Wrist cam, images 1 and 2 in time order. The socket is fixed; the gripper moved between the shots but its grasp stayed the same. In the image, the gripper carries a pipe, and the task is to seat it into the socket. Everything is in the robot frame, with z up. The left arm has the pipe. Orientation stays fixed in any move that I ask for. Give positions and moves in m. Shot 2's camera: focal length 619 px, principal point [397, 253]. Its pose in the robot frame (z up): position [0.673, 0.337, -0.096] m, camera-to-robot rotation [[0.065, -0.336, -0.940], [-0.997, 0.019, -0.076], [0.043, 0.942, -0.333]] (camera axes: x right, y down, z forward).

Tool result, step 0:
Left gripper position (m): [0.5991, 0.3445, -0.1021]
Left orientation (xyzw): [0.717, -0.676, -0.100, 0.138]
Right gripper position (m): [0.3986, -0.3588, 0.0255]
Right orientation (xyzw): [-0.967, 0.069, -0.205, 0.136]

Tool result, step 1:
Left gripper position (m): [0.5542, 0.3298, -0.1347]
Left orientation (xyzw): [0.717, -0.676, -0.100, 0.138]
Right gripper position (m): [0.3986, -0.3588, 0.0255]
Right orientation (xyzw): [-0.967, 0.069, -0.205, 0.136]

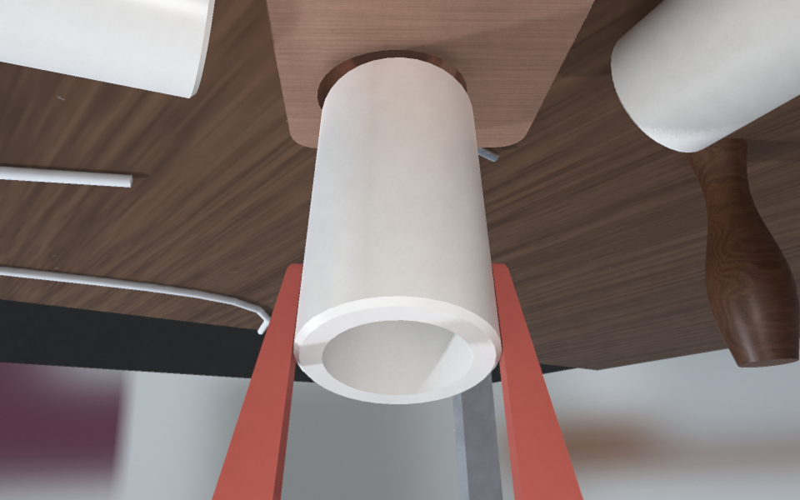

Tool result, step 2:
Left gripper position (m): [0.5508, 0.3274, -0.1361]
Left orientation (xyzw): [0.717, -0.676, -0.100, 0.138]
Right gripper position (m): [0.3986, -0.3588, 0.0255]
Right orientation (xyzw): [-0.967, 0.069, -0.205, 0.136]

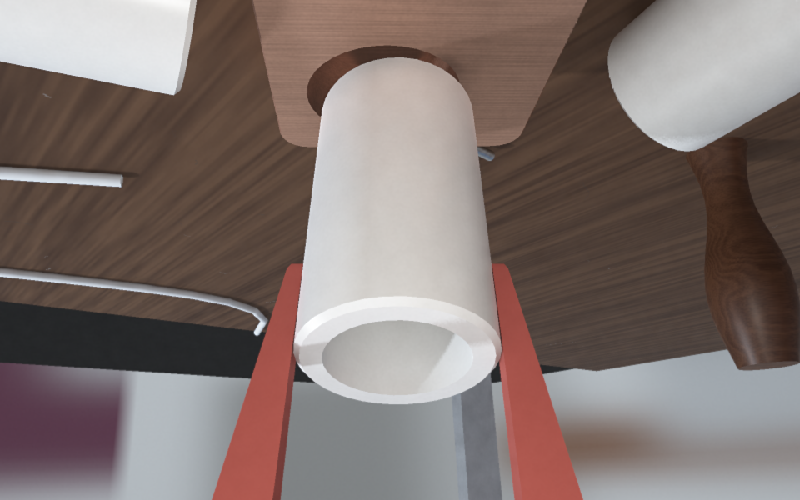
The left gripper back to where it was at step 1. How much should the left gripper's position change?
[0.0034, 0.0024, 0.0014]
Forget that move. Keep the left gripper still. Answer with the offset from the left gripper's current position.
[0.0000, 0.0000, 0.0000]
